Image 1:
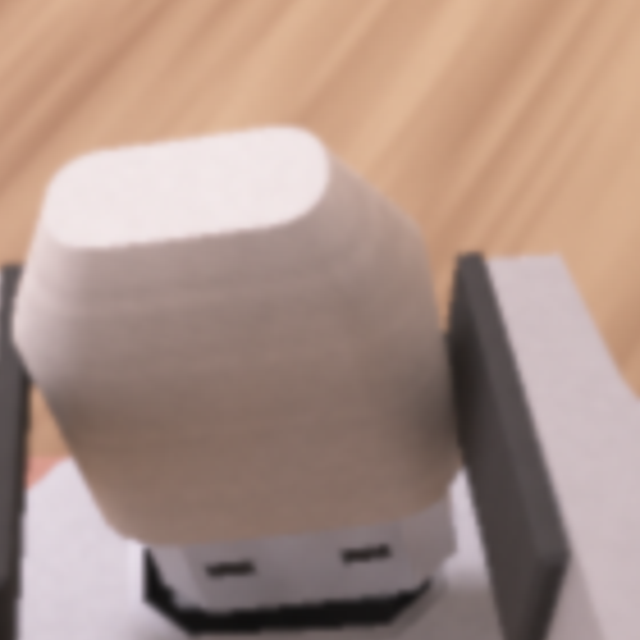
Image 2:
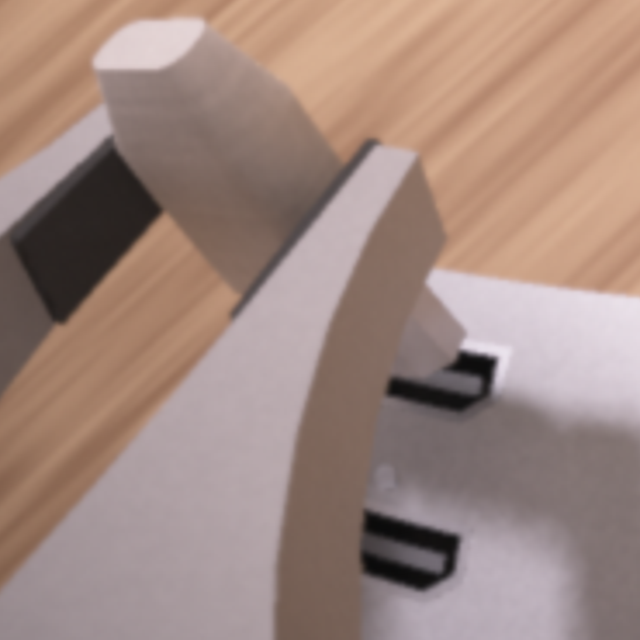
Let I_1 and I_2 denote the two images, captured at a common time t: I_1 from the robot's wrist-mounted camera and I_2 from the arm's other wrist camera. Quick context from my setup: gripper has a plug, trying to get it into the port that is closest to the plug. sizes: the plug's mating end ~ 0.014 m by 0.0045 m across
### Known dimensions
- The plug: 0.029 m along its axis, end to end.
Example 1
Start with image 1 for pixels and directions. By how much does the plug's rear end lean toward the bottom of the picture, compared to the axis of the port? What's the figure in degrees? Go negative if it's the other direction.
-17.1
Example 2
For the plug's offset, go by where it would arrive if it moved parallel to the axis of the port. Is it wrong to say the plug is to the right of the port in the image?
No
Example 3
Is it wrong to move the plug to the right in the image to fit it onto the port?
Yes
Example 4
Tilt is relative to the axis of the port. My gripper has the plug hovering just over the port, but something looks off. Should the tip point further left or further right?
Further left.
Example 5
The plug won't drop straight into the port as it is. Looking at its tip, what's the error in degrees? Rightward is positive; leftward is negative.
+8.9°
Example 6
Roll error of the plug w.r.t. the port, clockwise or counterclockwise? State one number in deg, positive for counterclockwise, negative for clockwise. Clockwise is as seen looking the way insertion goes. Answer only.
0.0
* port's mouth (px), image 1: (287, 586)
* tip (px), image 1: (311, 564)
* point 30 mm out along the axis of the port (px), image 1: (286, 417)
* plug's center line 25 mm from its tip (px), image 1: (204, 248)
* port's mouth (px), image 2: (413, 371)
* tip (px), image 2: (387, 349)
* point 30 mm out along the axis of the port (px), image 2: (154, 189)
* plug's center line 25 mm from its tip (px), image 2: (178, 89)
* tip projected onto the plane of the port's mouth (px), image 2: (426, 374)
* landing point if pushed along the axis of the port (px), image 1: (310, 586)
